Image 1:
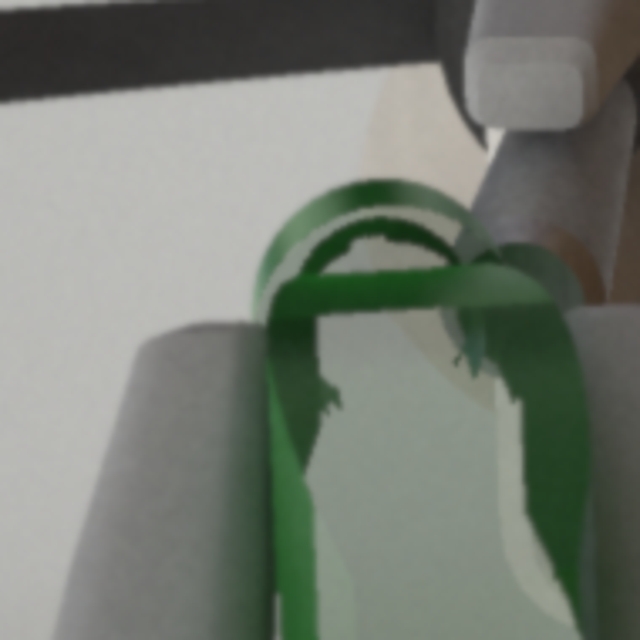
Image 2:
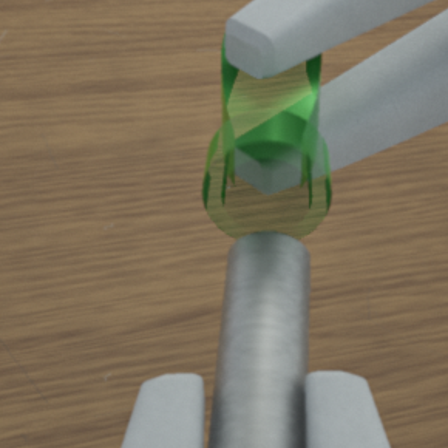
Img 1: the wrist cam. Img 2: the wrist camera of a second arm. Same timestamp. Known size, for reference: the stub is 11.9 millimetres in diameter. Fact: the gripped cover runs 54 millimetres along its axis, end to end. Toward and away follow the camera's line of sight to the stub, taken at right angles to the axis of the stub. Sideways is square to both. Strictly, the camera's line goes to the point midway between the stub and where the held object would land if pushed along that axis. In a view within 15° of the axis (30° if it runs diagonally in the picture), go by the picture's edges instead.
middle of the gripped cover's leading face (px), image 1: [381, 307]
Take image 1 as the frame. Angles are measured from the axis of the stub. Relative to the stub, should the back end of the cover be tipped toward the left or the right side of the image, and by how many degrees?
Toward the left side, 12 degrees
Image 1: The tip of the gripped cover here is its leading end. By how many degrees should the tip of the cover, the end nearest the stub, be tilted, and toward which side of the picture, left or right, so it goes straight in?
12° to the right
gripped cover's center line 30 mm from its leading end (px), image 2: [271, 91]
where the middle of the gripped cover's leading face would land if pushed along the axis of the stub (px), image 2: [265, 208]
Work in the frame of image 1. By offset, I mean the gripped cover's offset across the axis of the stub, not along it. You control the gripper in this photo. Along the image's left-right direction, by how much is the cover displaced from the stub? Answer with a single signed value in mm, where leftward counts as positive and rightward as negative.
+9 mm
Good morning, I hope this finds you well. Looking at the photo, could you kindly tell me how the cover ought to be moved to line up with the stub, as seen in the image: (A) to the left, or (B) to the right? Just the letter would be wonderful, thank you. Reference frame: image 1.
B
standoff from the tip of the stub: 2 mm
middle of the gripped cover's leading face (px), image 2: [266, 196]
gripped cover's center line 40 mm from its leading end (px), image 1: [437, 547]
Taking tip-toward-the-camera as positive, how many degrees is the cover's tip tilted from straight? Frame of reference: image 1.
-7 degrees
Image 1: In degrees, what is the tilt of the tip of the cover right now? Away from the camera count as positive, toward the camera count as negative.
+7°
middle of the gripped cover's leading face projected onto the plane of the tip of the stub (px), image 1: [386, 297]
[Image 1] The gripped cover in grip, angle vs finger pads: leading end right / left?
left
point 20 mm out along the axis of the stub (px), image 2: [276, 150]
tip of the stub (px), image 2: [269, 250]
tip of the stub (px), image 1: [520, 306]
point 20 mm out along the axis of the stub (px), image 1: [487, 415]
